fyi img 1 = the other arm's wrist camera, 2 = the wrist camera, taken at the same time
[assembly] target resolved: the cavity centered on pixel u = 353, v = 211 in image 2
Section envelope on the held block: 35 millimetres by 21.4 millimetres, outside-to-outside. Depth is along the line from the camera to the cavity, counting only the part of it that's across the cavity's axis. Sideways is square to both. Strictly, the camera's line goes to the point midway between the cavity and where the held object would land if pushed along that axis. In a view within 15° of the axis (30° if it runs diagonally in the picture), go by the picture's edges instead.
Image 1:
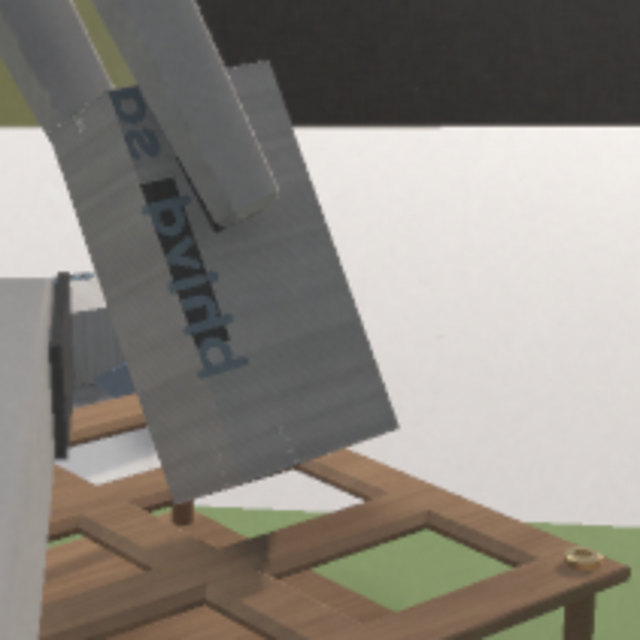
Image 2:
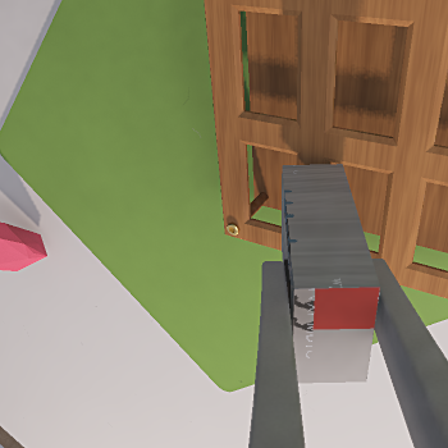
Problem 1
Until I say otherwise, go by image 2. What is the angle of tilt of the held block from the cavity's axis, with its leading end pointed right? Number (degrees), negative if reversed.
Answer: -24
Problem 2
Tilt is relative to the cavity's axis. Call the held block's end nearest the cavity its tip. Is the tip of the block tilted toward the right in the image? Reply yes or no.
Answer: no
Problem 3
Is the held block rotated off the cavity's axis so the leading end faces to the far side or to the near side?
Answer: far side
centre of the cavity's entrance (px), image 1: (258, 497)
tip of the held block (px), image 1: (288, 467)
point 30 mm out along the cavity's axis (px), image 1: (259, 338)
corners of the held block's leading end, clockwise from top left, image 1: (174, 506), (327, 452), (400, 428), (243, 484)
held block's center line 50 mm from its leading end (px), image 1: (193, 195)
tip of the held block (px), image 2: (310, 207)
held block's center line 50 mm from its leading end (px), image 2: (325, 293)
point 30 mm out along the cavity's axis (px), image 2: (323, 254)
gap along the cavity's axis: 11.0 mm
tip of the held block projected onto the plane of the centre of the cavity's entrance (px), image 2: (321, 193)
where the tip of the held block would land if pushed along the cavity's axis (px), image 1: (287, 526)
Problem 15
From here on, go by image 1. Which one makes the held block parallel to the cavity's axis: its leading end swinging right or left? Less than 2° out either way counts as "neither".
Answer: left
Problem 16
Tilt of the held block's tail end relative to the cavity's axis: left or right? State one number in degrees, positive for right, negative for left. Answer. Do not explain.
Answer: -20
